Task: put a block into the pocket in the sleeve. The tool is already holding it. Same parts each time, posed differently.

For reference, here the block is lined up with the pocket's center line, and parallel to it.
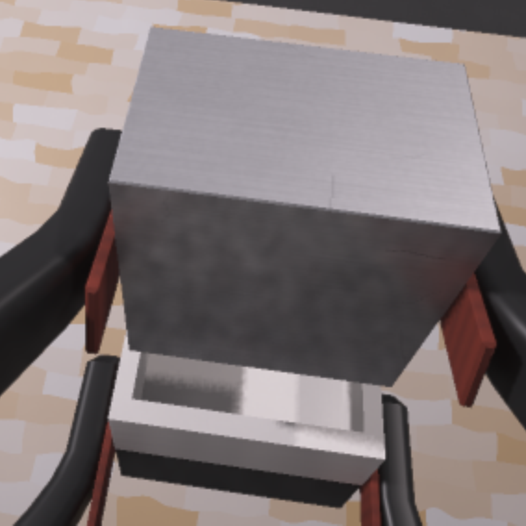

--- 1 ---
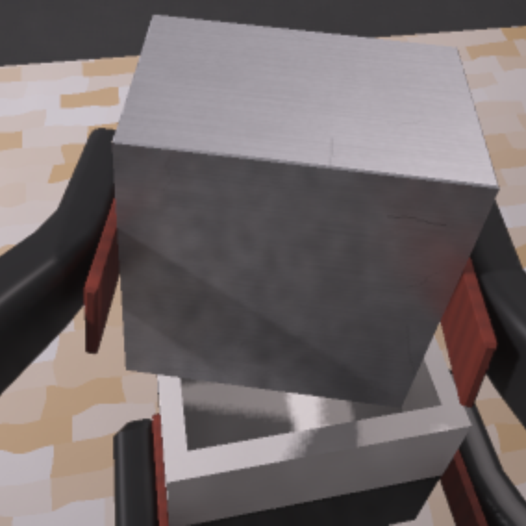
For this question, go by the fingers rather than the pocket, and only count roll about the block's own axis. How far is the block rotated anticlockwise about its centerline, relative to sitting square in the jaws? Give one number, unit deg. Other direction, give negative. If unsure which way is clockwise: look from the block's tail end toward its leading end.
0

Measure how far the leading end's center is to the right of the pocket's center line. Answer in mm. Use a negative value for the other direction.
-7.0

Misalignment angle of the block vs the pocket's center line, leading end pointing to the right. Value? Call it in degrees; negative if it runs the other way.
-1

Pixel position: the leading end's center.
[265, 314]

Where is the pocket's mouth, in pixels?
[299, 350]

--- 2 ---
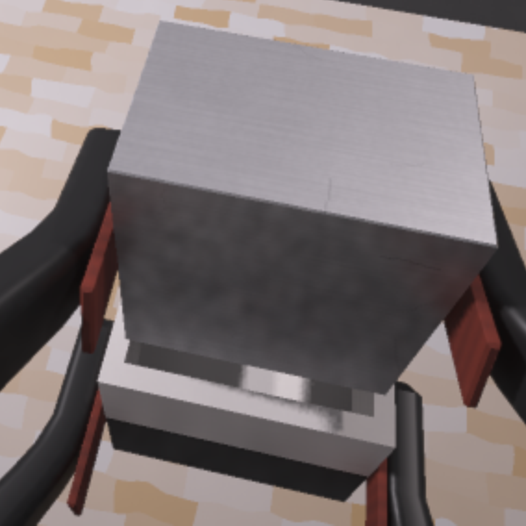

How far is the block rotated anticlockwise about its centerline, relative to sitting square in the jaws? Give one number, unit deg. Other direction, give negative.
-4

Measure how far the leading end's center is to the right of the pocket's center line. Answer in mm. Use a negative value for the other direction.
0.2

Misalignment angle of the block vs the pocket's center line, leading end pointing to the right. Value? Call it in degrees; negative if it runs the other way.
0

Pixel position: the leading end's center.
[262, 292]

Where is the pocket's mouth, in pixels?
[256, 315]

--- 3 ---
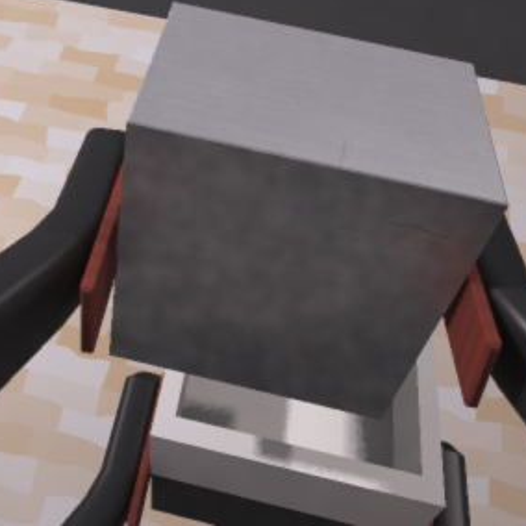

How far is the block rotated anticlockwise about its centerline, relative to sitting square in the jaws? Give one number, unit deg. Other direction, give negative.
-3

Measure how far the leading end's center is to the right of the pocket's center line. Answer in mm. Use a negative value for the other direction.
-11.3

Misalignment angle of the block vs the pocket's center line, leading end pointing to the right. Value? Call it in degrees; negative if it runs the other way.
-2

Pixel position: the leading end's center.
[252, 313]

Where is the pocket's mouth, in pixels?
[302, 369]

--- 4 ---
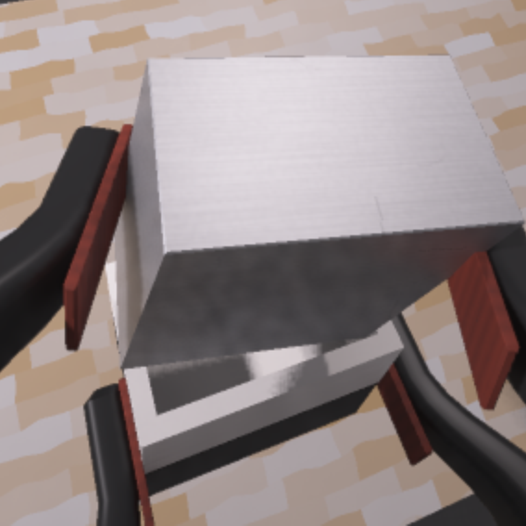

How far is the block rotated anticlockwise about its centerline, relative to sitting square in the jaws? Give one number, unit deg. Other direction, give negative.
16

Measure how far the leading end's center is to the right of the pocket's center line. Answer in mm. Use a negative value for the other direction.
-3.4

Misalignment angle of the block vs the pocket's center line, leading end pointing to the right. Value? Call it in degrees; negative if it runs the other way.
-9

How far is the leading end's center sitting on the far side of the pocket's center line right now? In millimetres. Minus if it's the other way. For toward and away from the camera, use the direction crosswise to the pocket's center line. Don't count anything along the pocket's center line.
-1.9

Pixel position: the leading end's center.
[237, 278]

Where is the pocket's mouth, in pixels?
[250, 304]

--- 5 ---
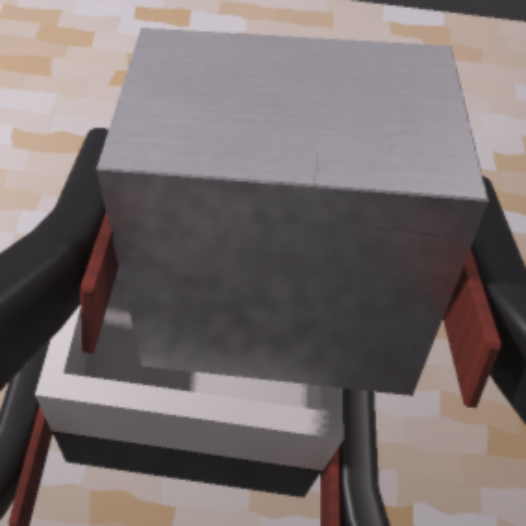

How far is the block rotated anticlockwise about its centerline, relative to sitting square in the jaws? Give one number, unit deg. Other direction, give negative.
0

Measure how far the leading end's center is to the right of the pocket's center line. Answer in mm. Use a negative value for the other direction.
13.3

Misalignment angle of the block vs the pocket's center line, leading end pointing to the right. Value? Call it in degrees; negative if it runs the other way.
5

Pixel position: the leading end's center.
[277, 305]

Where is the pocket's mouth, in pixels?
[201, 314]

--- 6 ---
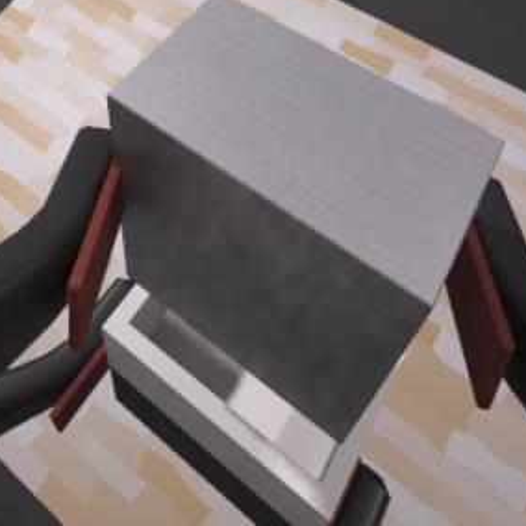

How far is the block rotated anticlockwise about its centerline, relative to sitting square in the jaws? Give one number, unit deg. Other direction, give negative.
-29

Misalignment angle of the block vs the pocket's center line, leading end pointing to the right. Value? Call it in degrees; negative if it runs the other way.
0

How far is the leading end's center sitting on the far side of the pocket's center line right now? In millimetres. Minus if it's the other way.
0.2

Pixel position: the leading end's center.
[263, 293]

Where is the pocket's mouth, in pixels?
[253, 338]

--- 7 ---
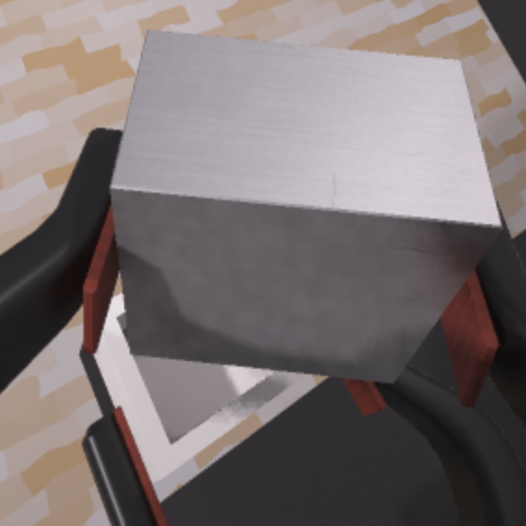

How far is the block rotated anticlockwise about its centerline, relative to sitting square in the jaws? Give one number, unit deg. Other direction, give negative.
2

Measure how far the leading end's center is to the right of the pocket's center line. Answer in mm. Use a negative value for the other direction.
-2.1

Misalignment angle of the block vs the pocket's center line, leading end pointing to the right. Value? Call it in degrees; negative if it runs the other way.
10

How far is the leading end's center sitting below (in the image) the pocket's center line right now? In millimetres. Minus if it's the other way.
2.5

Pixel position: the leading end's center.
[263, 293]

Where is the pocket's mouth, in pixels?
[234, 320]
